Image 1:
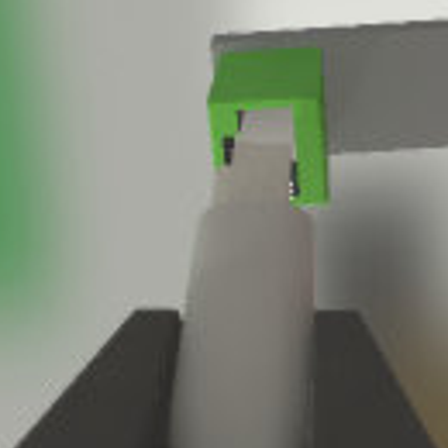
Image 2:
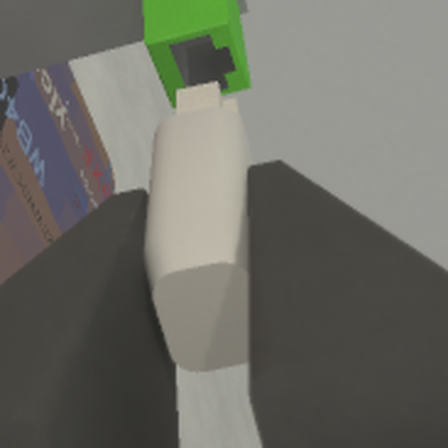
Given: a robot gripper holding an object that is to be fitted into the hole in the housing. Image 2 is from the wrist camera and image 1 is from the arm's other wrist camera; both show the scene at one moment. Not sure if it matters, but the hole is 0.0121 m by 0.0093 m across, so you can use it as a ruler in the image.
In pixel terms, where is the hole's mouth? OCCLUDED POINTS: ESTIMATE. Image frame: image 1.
(268, 154)
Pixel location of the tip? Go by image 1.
(263, 181)
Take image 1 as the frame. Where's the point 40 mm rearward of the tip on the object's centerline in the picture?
(244, 426)
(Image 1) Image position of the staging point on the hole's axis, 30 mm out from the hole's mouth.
(257, 244)
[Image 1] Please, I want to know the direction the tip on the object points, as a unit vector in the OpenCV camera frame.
[0.00, -0.67, 0.75]
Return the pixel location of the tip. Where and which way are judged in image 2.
(205, 117)
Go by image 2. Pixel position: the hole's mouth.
(199, 67)
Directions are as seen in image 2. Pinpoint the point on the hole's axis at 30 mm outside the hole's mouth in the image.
(211, 194)
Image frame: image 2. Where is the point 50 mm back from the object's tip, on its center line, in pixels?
(210, 311)
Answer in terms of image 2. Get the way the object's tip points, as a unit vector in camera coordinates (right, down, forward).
[-0.08, -0.47, 0.88]
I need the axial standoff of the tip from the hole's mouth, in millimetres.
12.2 mm
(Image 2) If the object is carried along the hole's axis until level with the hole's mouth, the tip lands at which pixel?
(201, 70)
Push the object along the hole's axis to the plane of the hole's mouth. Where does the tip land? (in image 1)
(268, 149)
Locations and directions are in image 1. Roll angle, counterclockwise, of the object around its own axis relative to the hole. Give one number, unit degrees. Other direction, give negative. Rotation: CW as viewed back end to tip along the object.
-4
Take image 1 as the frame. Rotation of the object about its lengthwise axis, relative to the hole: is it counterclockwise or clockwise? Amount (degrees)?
Clockwise, 4°
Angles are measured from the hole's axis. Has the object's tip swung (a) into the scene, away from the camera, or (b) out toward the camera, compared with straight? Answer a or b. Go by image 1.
b
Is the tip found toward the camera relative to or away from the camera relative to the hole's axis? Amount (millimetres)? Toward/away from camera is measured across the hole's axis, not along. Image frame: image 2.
Away, 0.7 mm
